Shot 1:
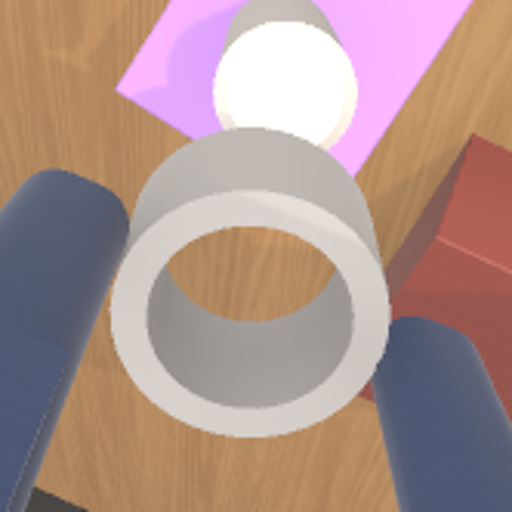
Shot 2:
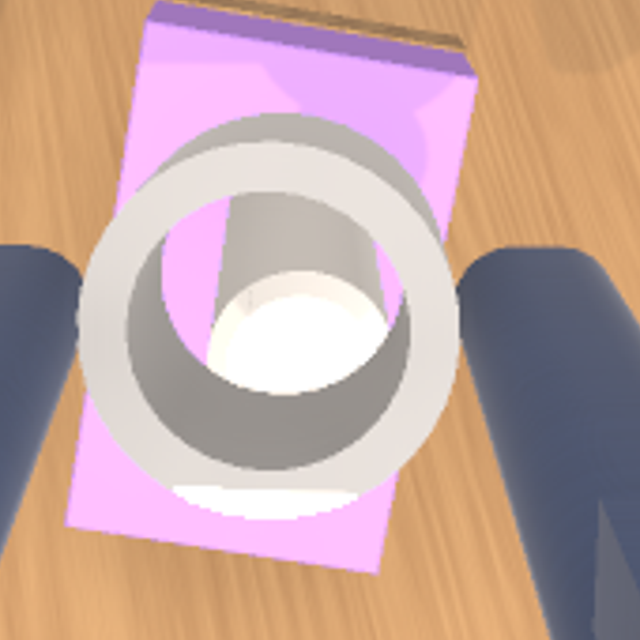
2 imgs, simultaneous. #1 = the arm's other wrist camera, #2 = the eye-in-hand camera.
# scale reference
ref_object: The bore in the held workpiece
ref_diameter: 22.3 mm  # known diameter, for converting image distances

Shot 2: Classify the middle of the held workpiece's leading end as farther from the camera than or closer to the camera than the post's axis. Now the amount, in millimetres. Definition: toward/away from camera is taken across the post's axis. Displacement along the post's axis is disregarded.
Closer, 15.8 mm
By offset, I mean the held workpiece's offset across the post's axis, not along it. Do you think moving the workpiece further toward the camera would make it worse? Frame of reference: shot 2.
Yes
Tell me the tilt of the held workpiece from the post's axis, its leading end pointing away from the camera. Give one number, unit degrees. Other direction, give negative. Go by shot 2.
+6
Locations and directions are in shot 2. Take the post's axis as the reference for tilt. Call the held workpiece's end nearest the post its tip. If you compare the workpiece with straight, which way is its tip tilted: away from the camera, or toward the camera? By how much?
Away from the camera, 6 degrees
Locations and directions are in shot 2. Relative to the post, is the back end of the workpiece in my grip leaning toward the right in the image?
No
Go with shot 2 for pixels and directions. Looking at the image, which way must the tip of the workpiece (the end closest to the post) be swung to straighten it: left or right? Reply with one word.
left
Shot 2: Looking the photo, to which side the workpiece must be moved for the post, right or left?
Right
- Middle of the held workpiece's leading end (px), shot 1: (251, 242)
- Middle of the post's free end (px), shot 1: (285, 95)
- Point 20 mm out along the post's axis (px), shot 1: (289, 125)
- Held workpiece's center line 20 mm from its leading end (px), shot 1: (250, 319)
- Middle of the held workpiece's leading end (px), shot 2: (282, 274)
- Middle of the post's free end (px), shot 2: (300, 367)
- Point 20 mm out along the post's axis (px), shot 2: (302, 452)
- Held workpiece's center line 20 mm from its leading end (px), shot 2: (268, 331)
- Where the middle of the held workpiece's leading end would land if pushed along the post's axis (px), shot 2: (283, 221)
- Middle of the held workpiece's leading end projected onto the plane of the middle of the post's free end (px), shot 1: (252, 206)
